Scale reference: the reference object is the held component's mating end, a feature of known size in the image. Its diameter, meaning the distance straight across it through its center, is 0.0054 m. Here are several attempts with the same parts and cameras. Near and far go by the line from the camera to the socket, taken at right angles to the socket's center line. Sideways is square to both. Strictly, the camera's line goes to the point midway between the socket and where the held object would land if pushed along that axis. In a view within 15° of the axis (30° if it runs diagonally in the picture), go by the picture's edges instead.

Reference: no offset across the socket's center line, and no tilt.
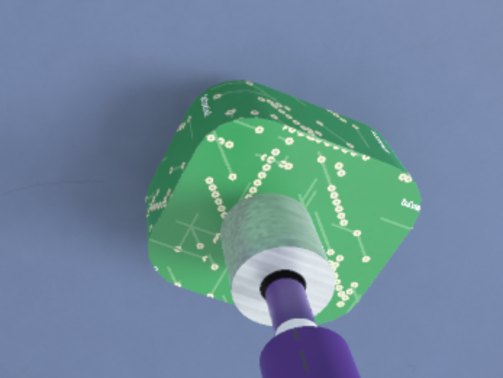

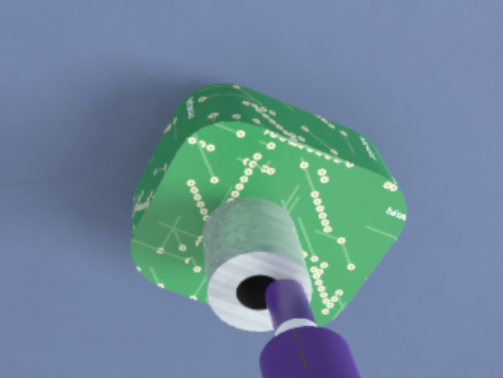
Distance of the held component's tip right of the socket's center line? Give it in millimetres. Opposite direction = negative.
3
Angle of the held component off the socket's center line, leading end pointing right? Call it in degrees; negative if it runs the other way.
-3

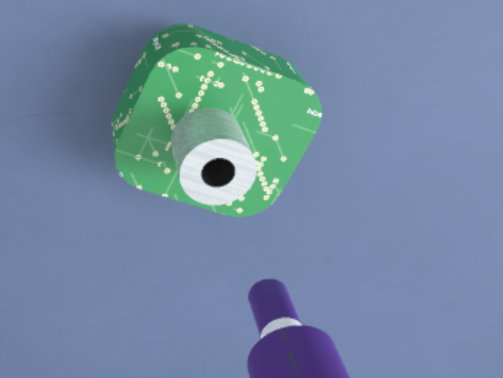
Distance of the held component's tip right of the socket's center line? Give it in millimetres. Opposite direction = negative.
1
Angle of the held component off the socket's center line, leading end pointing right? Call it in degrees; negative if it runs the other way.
0
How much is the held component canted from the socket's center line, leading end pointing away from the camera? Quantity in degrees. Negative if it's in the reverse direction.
0
